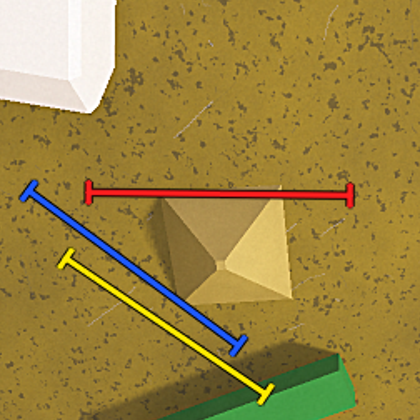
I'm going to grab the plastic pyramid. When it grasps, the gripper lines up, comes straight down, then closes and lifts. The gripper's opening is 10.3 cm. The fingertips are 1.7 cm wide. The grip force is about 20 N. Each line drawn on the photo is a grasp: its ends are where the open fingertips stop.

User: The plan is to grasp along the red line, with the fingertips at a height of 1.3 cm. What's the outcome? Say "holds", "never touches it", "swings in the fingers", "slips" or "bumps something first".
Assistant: never touches it
